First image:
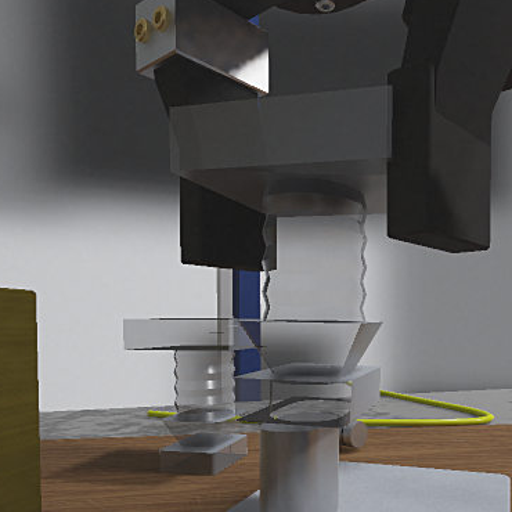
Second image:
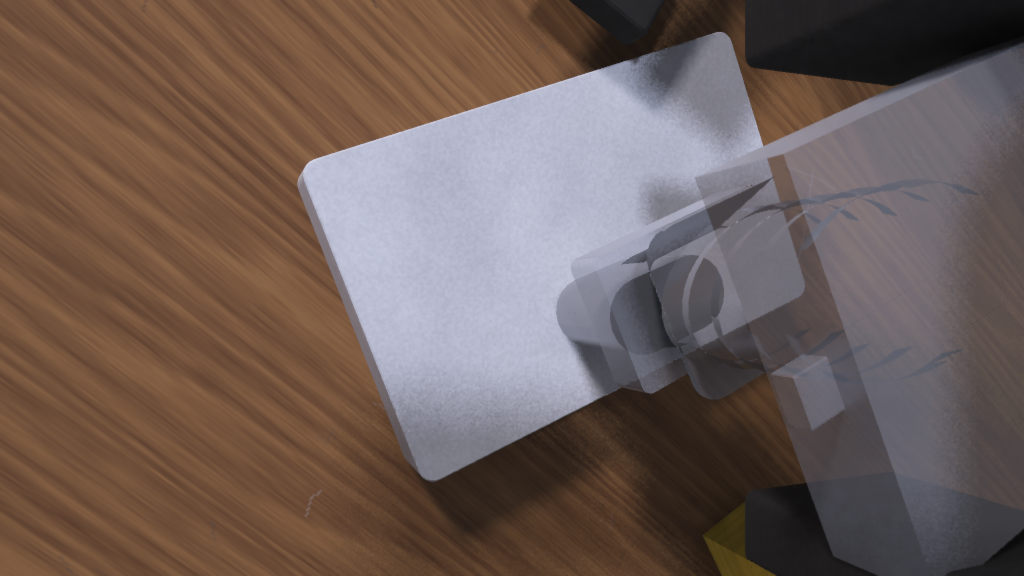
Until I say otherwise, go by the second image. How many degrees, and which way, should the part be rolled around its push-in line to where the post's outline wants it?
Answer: 2.0° clockwise.
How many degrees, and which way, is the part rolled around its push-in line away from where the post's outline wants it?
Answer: 2.0° counterclockwise.
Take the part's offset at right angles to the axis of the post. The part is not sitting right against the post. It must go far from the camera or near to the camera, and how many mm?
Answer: Far from the camera, by 1.3 mm.
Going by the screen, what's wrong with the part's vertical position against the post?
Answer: It's high
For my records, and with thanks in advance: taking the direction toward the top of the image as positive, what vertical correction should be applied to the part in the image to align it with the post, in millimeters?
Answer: -3.1 mm
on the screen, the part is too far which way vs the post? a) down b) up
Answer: b
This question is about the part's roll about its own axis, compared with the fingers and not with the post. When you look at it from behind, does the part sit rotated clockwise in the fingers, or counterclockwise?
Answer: counterclockwise
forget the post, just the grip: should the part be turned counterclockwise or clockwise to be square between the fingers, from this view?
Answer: clockwise
